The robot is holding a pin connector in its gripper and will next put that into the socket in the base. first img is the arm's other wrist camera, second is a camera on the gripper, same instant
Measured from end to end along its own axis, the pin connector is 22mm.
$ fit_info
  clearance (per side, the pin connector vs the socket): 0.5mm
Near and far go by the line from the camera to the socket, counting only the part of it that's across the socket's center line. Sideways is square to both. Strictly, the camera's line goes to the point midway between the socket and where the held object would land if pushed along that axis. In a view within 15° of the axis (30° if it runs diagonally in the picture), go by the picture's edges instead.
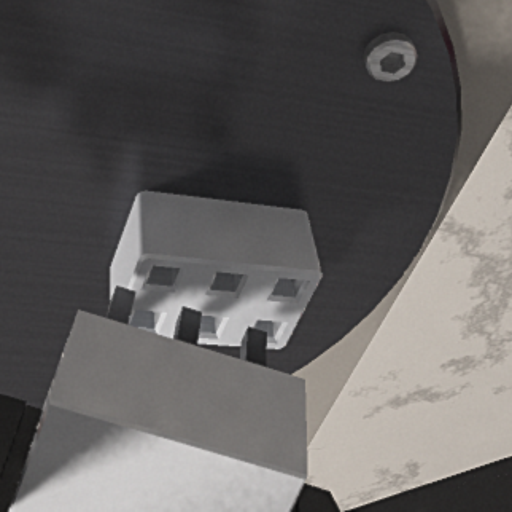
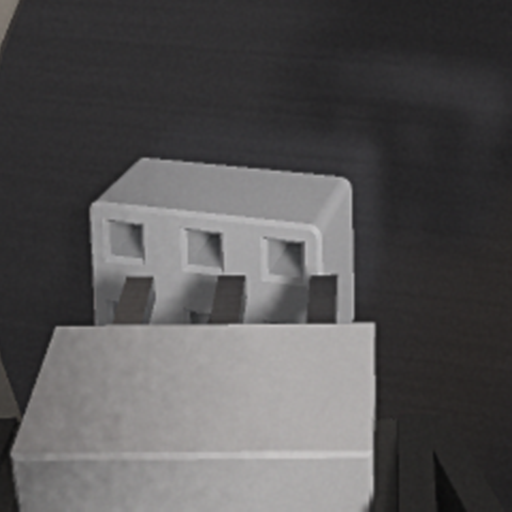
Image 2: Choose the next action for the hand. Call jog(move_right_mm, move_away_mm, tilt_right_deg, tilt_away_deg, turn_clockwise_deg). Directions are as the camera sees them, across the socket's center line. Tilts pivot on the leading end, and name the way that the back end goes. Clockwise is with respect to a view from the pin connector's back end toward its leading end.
jog(-4.0, 3.4, -18, -1, -2)
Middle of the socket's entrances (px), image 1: [217, 306]
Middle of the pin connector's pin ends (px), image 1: [178, 343]
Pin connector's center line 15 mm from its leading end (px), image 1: [160, 450]
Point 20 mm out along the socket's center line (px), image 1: [236, 470]
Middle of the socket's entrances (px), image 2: [203, 292]
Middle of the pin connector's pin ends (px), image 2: [234, 324]
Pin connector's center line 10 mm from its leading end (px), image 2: [219, 417]
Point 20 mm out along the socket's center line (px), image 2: [100, 430]
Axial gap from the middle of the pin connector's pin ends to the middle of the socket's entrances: 5.1 mm
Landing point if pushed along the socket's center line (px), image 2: [255, 293]
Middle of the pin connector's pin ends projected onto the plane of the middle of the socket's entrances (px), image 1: [175, 306]
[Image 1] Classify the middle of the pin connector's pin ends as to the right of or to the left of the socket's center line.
Left
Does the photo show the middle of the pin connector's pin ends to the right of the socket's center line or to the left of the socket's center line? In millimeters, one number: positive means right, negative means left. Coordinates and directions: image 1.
-5.1
